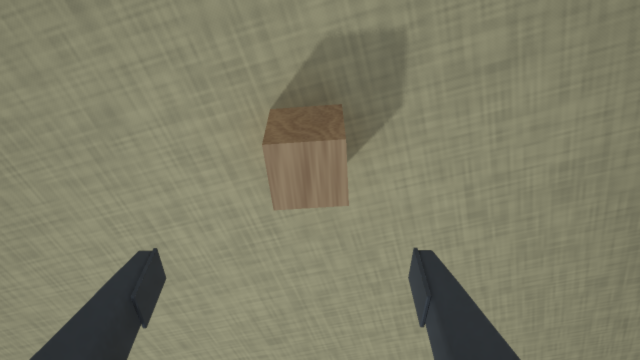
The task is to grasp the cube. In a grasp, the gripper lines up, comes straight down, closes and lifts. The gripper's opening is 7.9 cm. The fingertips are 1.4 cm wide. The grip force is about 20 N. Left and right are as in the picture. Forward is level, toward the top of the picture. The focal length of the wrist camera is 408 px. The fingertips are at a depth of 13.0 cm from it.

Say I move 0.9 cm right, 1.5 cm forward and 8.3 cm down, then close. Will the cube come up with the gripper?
No

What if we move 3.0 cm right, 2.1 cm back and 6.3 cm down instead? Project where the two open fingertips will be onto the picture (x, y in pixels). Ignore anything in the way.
[277, 196] and [444, 196]

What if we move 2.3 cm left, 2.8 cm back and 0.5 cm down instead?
[119, 308] and [335, 307]

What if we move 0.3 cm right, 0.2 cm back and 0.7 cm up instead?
[167, 283] and [423, 282]

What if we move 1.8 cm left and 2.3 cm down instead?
[133, 217] and [350, 216]

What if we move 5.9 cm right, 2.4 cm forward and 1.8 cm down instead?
[345, 167] and [590, 166]

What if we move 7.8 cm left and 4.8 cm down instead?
[10, 178] and [201, 178]
